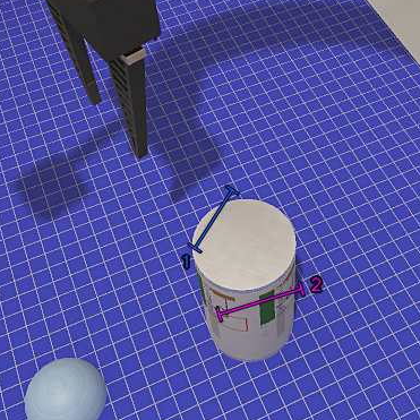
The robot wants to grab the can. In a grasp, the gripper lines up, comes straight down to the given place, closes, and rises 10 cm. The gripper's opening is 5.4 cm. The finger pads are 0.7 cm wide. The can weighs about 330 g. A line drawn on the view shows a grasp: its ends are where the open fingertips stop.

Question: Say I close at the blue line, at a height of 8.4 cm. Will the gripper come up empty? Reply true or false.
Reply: true
